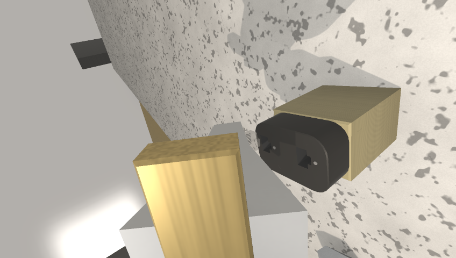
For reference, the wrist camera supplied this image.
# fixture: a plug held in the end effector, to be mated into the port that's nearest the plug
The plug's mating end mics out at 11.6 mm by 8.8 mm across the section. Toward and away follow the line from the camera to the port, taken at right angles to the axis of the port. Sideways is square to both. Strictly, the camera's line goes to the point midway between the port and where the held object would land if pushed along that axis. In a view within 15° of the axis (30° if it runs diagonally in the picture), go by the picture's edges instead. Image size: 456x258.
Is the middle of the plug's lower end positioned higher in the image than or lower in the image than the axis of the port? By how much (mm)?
Higher, 5.7 mm
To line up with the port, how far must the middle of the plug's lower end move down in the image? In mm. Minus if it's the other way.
+5.7
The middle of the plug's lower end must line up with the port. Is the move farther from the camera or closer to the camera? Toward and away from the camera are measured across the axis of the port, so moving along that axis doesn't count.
Farther
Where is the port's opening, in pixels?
(265, 144)
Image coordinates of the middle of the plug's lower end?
(254, 139)
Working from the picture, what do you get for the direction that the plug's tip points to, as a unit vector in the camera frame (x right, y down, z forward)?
[0.85, -0.29, 0.44]
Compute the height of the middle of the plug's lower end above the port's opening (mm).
7.6 mm
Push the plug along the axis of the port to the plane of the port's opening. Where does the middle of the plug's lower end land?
(263, 134)
